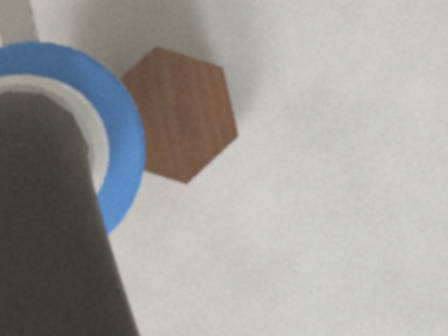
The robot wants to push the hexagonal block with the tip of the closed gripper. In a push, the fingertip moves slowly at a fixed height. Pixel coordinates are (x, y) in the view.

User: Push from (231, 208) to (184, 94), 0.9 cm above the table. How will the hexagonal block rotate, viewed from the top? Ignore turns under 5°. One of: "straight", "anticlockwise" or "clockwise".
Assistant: anticlockwise
